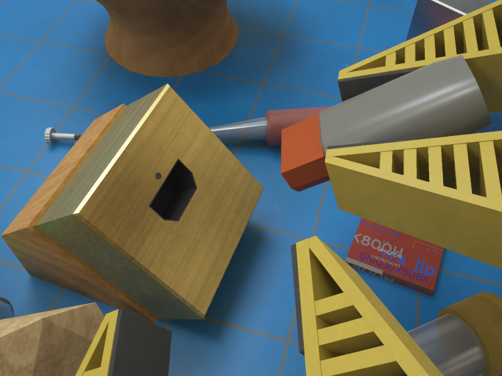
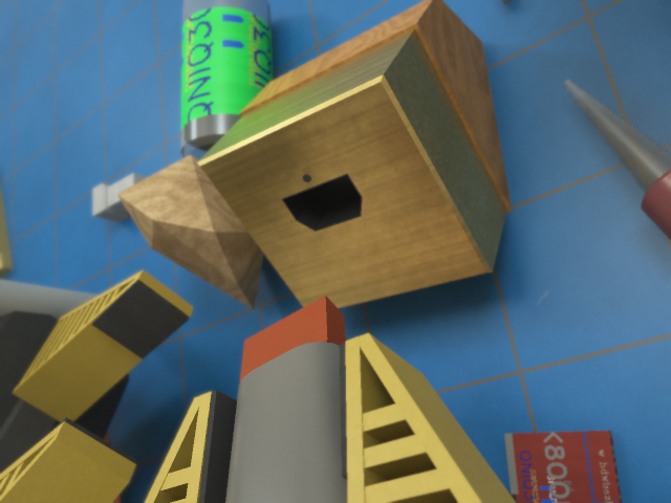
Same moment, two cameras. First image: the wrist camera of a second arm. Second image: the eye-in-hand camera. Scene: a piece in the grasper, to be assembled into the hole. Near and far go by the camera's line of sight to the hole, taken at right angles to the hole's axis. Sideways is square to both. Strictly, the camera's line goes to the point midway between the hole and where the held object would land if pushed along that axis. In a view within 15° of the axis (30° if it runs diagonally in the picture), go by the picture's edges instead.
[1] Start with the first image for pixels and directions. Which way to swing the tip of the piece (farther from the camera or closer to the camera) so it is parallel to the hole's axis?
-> farther

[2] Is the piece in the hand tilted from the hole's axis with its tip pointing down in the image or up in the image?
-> down

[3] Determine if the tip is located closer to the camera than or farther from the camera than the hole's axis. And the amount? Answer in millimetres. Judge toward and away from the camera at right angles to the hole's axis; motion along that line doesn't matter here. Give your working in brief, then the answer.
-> The first image: tip at (289, 163), hole at (176, 193)
The second image: tip at (300, 333), hole at (325, 205)
Let g be the gap along the axis, d the offset away from the first image's camera, and s the offset downward in the first image
s ≈ 0.8 mm
In the first image it looks 30.9 mm out along the axis: 0.62 g + 0.78 d = 30.9
In the second image it looks 22.8 mm out along the axis: 0.65 g - 0.29 d + 0.71 s = 22.8
Solving: g = 38.3 mm, d = 9.2 mm
Answer: farther, 9.2 mm
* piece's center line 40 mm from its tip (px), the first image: (440, 103)
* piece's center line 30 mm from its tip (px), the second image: (298, 471)
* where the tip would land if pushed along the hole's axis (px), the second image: (361, 217)
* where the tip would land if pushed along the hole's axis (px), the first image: (197, 189)
